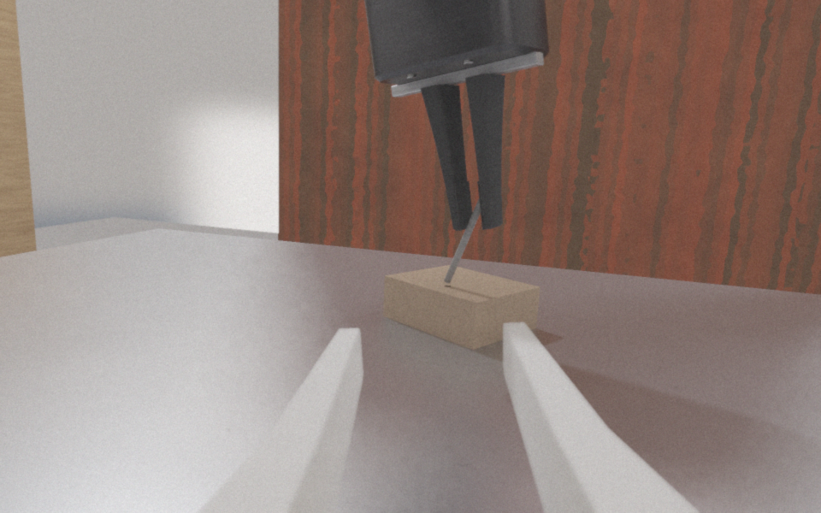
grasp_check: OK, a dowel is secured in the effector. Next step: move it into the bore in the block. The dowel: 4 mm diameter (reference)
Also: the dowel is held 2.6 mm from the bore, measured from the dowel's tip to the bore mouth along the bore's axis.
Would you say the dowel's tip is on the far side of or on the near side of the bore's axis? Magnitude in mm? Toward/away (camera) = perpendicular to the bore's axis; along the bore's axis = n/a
Hard to tell from this view: probably between 2.0 mm to the near side and 9.0 mm to the far side. A closer look or another angle would help.
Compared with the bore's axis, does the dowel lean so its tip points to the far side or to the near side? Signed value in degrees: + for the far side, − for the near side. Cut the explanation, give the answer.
9
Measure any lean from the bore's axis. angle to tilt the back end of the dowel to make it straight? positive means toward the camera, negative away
-9°
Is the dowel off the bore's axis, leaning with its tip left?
yes
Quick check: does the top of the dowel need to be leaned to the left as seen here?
Yes.
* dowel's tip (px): (446, 281)
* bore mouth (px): (447, 286)
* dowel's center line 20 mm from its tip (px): (459, 251)
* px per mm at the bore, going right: 1.7
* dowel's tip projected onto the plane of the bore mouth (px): (446, 285)
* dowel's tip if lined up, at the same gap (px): (448, 281)
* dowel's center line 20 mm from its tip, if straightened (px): (449, 248)
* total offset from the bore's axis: 0.8 mm
